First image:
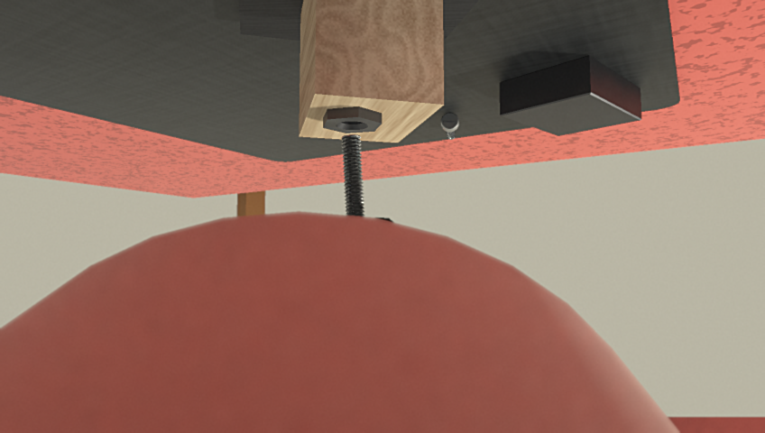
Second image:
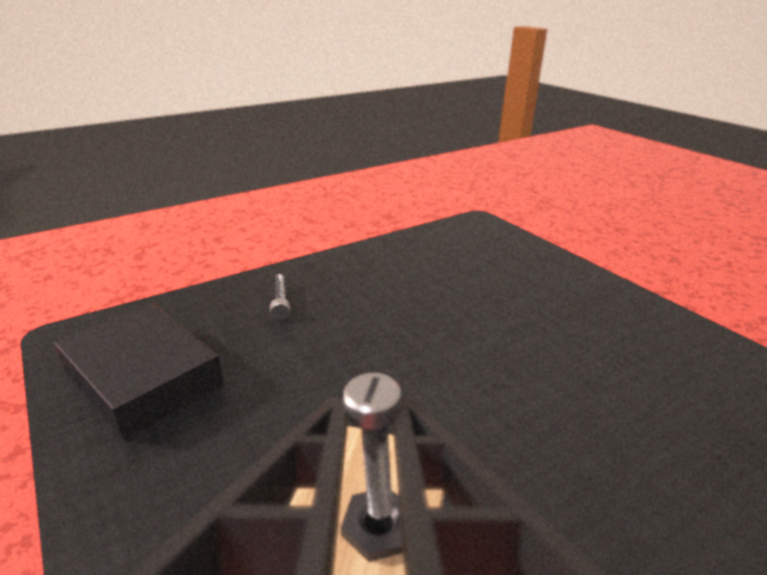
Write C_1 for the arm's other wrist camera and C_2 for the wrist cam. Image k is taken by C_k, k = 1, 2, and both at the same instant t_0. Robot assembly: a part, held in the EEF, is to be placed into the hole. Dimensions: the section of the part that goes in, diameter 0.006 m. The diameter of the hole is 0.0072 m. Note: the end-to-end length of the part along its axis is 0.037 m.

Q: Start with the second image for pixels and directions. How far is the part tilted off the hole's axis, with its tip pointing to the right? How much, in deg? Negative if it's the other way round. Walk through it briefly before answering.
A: Tip at (380, 508)
30 mm back along its center line: (373, 416)
If it were straight, that would be at (382, 416)
The difference has a component of 8.6 px to the left
At about 4.83 px/mm, that's 8.6 / 4.83 = 1.8 mm
Its back end leans asin(1.8 / 30) = 3° that way, so its tip points to the right
=> 3
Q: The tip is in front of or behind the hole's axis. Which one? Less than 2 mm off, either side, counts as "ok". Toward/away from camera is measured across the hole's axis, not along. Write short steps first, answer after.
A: The second image: tip at (380, 508), hole at (378, 518)
The first image: tip at (351, 136), hole at (352, 125)
Let g be the gap along the axis, d the offset away from the second image's camera, and s the offset to the right in the second image
s ≈ 0.3 mm
In the second image it looks 2.1 mm out along the axis: 0.58 g + 0.81 d = 2.1
In the first image it looks 3.3 mm out along the axis: 0.96 g + 0.27 d + 0.01 s = 3.3
Solving: g = 3.4 mm, d = 0.2 mm
=> ok
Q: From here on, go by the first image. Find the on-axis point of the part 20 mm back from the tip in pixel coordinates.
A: (354, 202)
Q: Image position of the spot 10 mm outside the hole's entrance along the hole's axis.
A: (351, 158)
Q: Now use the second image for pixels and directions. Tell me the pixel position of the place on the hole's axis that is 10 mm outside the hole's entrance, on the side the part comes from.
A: (379, 490)
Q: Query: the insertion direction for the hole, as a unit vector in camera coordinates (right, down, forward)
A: [0.00, 0.85, 0.53]
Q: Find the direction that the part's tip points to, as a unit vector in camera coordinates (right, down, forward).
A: [0.06, 0.85, 0.53]
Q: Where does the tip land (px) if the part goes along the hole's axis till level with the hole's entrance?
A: (380, 517)
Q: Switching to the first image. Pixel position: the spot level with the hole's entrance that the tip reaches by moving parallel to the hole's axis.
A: (351, 126)
